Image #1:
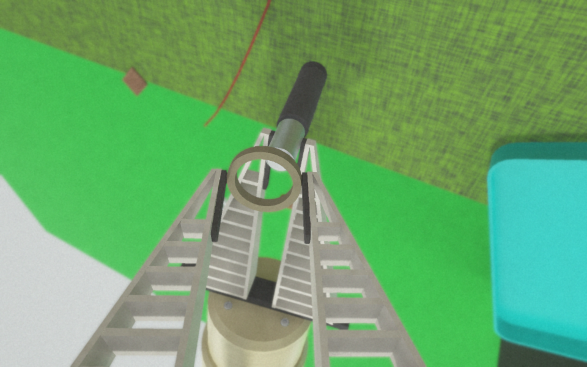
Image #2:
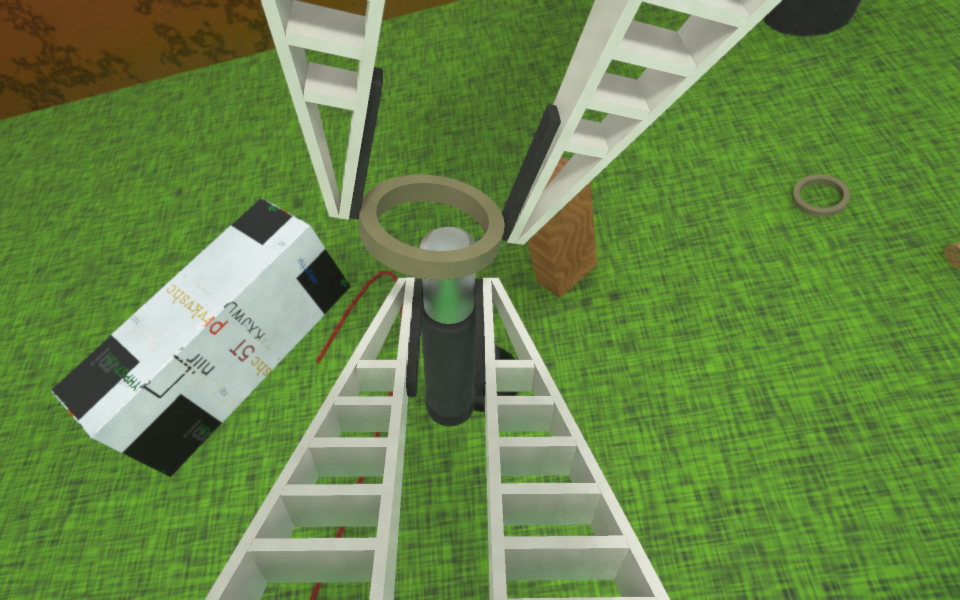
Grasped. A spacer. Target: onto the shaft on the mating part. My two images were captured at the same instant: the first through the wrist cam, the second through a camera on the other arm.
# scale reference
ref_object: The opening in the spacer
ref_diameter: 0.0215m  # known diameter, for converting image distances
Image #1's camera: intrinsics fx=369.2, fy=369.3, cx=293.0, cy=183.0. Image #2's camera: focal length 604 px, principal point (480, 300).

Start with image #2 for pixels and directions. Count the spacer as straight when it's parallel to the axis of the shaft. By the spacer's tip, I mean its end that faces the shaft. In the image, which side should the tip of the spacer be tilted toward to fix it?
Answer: Right
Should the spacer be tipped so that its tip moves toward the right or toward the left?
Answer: Its tip should move toward the right.
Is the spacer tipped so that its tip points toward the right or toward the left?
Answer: Its tip points toward the left.
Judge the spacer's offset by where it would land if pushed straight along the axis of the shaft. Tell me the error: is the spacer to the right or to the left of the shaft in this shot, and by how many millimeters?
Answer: To the left, 3.4 millimeters
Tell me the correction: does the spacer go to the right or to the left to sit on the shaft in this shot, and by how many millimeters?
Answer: To the right, 3.4 millimeters
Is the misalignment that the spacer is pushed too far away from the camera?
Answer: No
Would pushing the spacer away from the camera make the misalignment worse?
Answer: No
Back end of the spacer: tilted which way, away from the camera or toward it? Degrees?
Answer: Away from the camera, 8.0°
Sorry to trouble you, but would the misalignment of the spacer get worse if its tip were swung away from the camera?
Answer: No
